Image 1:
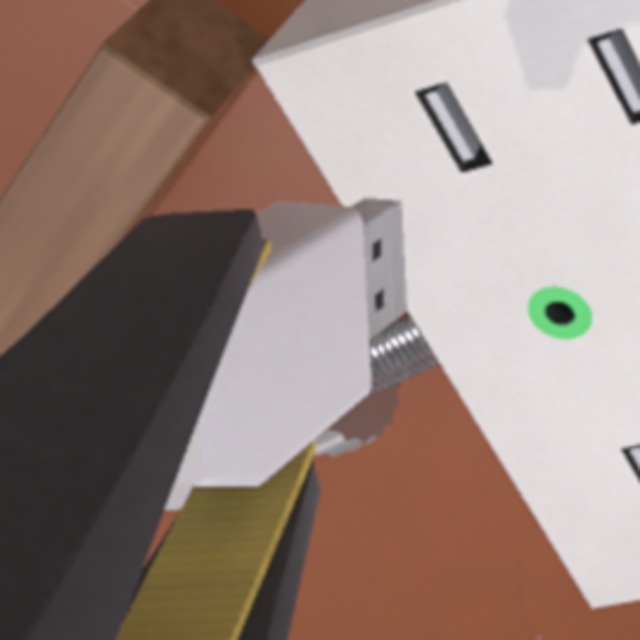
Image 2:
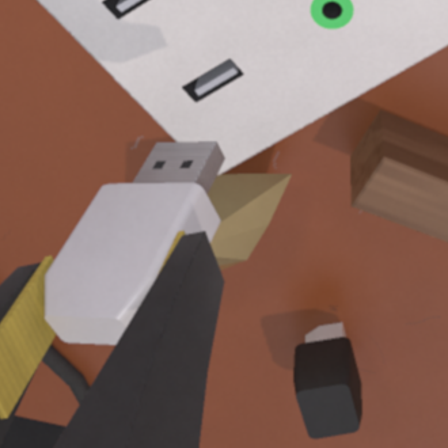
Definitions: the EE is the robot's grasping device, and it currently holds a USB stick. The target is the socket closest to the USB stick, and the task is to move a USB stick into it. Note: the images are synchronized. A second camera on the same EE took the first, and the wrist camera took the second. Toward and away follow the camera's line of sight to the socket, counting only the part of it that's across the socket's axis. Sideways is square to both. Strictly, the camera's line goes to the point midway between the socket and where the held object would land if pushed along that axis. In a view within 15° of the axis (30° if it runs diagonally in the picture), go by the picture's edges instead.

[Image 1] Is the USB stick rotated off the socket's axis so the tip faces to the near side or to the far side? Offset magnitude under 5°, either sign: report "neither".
Far side
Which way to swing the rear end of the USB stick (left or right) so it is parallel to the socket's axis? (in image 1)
Right
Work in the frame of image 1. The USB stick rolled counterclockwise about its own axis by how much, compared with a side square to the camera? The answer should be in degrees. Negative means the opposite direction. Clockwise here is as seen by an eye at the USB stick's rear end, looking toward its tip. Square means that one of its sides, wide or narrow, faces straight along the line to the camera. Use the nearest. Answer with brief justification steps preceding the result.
Across its tip, its midline runs from (383, 198) to (389, 309)
Square to the camera, that would run from (353, 206) to (418, 301)
So it's rolled about 35° clockwise
Answer: -35
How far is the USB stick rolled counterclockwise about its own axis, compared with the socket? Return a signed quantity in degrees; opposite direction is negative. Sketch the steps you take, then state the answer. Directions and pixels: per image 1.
Across its tip, its midline runs from (383, 198) to (389, 309)
Matched to the socket, that would run from (366, 199) to (405, 307)
So it's rolled about 19° clockwise
Answer: -19
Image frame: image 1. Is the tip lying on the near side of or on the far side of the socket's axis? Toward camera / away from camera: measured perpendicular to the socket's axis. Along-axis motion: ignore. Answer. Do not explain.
Near side
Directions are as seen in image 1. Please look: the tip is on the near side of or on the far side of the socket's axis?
Near side
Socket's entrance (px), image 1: (454, 128)
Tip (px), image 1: (386, 253)
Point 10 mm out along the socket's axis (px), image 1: (424, 177)
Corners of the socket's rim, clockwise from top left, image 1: (412, 91), (447, 80), (494, 164), (460, 174)
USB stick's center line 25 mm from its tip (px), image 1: (244, 351)
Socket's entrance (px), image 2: (212, 80)
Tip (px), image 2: (191, 150)
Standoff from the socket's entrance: 24.2 mm
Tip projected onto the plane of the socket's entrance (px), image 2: (209, 76)
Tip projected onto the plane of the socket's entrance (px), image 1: (463, 125)
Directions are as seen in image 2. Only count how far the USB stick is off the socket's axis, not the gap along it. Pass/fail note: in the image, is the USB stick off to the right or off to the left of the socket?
Off to the left
